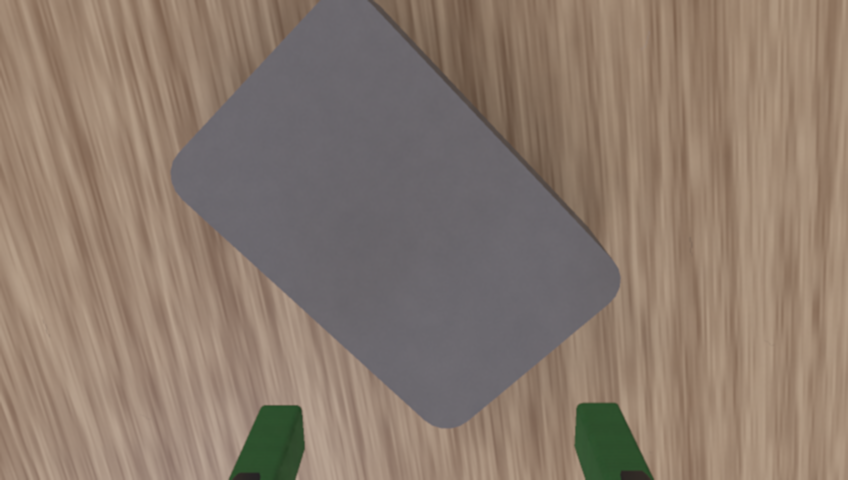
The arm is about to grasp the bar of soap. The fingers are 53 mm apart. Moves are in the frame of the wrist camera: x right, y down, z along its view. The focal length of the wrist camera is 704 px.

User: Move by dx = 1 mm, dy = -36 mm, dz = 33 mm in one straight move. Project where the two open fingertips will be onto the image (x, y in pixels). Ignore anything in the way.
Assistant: [331, 243] and [550, 241]

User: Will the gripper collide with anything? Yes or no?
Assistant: Yes

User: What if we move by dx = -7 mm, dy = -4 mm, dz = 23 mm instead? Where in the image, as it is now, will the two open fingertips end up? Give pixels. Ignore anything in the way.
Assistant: [289, 384] and [521, 382]

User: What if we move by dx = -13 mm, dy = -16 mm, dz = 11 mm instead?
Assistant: [252, 336] and [502, 334]

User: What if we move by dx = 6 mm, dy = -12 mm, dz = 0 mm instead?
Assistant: [335, 365] and [606, 363]
